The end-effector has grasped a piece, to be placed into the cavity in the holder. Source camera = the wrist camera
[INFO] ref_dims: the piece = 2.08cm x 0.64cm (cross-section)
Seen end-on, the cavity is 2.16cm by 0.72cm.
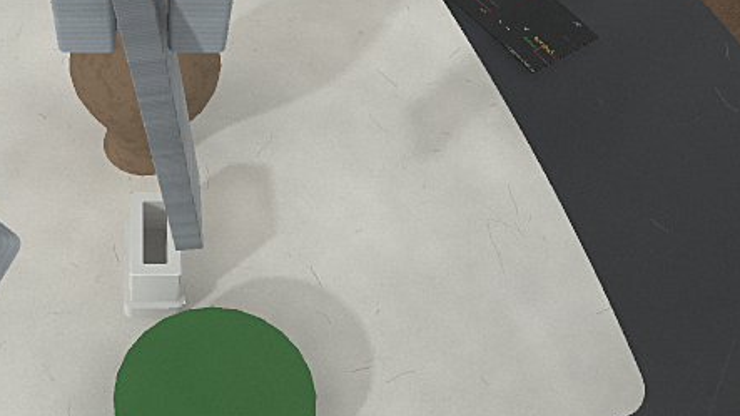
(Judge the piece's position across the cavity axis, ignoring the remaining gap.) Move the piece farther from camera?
Yes

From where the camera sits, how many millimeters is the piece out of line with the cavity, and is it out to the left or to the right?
8.4 mm, to the right

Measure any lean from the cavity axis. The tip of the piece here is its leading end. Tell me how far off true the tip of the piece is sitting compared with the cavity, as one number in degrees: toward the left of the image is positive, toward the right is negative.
-9°

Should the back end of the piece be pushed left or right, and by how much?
Right, 9°
